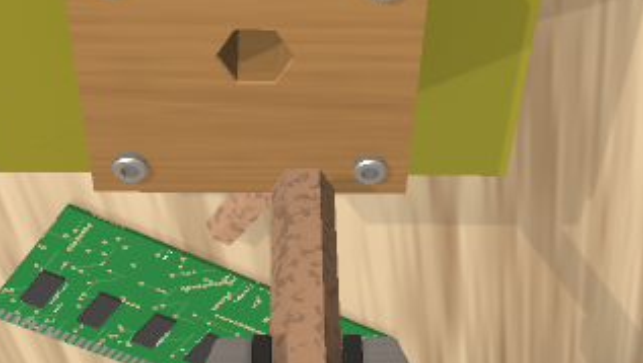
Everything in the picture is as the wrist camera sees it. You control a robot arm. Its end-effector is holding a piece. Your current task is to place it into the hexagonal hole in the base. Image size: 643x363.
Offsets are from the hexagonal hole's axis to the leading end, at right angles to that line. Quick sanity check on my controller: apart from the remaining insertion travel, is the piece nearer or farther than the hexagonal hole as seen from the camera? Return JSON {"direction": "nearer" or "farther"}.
{"direction": "farther"}
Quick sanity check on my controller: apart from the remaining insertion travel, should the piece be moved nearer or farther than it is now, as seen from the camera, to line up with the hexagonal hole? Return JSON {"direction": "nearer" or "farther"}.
{"direction": "nearer"}
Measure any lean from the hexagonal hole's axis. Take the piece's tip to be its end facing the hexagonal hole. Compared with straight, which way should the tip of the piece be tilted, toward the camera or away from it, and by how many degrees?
Toward the camera, 3.4°
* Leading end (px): (302,188)
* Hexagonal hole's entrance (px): (255,57)
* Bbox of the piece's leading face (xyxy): [273, 168, 332, 208]
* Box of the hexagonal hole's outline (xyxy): [219, 31, 291, 82]
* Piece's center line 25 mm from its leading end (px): (305,331)
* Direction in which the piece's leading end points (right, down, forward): [-0.06, -0.70, 0.71]
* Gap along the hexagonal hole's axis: 8.6 mm
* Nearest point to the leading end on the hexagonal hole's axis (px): (254,102)
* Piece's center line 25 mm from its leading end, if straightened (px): (305,339)
